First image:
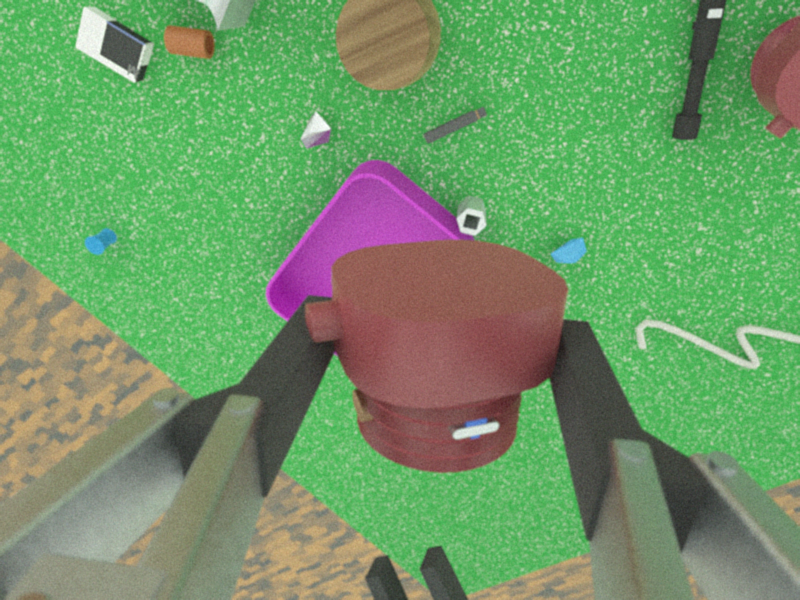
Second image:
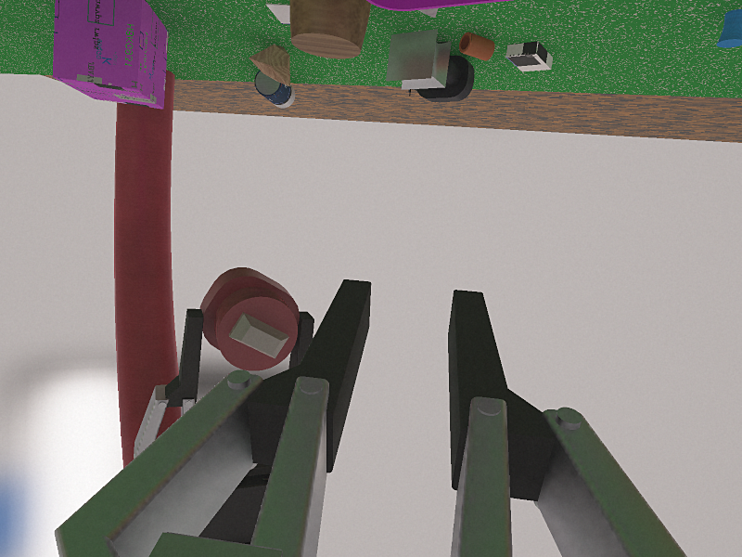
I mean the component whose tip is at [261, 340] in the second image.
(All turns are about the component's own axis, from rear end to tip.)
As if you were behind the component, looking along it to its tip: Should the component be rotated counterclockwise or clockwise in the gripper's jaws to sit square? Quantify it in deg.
26 degrees clockwise
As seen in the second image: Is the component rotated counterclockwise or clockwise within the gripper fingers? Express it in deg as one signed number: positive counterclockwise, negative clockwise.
-26
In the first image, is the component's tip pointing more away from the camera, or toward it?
away
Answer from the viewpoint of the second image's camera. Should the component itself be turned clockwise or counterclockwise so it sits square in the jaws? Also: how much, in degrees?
26 degrees counterclockwise
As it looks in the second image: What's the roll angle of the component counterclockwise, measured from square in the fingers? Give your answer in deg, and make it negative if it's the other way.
-26
